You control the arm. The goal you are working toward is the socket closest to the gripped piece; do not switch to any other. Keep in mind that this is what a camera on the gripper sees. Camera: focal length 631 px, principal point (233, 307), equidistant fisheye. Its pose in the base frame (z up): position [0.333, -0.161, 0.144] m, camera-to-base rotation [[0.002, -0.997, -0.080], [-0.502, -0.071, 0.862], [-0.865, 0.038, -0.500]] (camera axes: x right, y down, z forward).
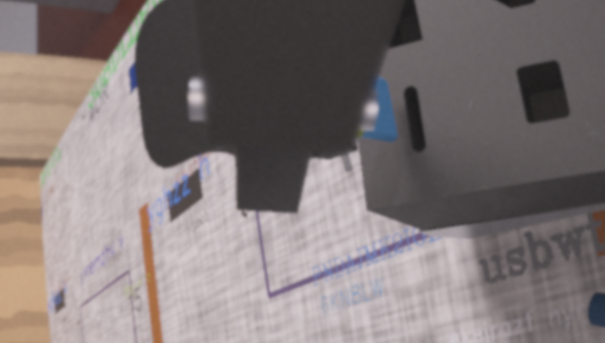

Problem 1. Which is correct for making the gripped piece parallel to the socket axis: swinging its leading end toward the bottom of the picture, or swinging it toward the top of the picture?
down
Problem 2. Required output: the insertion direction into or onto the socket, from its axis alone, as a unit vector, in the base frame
[-0.07, 0.42, -0.91]
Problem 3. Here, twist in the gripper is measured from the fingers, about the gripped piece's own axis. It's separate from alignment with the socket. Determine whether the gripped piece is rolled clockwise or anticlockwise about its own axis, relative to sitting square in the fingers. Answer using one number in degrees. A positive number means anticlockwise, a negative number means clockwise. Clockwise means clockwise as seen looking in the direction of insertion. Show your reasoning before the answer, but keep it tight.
Across its leading end, its midline runs from (382, 81) to (394, 140)
Square in the fingers, that would run from (380, 82) to (396, 139)
So it's rolled about 5° clockwise
=> -5
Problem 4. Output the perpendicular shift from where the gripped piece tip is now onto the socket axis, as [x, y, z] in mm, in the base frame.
[-1.2, -4.9, -2.1]
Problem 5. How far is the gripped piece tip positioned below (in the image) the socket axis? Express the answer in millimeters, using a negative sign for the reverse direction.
-1.5
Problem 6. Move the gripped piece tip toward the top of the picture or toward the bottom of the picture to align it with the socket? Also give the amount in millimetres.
1.5 mm down
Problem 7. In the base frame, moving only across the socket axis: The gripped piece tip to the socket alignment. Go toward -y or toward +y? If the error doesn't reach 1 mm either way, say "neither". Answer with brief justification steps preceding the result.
Move to the right ≈ 5.3 mm, along [0.05, -0.91, -0.42]
Move toward the bottom of the picture ≈ 1.5 mm, along [-1.00, -0.07, 0.04]
y: 5.3 × -0.91 + 1.5 × -0.07 = -4.9 mm
=> -y
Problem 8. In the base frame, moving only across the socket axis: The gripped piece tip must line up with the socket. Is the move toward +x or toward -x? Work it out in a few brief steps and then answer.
Move to the right ≈ 5.3 mm, along [0.05, -0.91, -0.42]
Move toward the bottom of the picture ≈ 1.5 mm, along [-1.00, -0.07, 0.04]
x: 5.3 × 0.05 + 1.5 × -1.0 = -1.2 mm
=> -x
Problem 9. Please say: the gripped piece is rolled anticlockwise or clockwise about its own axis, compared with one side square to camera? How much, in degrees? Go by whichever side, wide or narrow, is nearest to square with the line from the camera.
27° anticlockwise
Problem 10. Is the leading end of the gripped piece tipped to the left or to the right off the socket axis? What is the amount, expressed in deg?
15° right
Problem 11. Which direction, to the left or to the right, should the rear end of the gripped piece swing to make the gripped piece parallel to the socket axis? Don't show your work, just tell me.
right
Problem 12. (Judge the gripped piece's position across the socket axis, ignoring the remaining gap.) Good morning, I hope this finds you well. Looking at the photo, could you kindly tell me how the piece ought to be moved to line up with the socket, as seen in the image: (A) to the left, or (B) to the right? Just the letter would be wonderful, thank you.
B
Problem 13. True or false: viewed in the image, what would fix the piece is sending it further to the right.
True
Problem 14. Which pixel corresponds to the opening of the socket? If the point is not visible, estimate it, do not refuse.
(414, 118)
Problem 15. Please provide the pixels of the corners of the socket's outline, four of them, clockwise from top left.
(403, 89), (415, 86), (425, 149), (413, 152)
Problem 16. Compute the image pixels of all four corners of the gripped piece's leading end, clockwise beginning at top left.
(378, 82), (387, 79), (398, 138), (389, 141)
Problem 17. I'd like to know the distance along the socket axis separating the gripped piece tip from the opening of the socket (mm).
5.2
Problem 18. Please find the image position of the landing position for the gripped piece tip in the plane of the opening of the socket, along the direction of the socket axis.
(395, 115)
